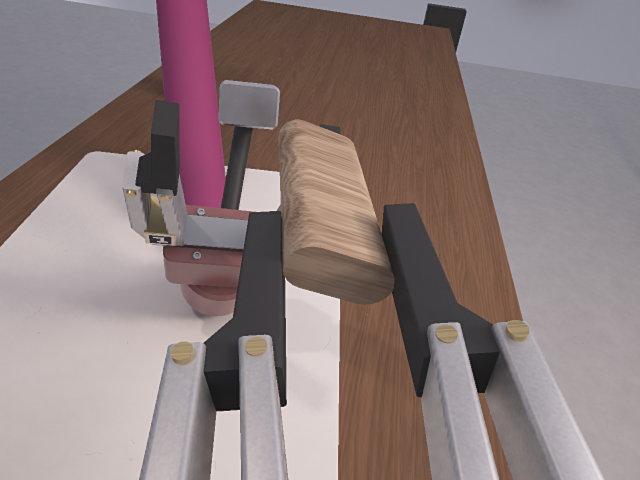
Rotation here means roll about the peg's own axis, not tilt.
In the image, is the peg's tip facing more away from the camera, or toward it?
Away
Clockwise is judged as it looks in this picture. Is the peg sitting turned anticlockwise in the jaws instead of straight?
No
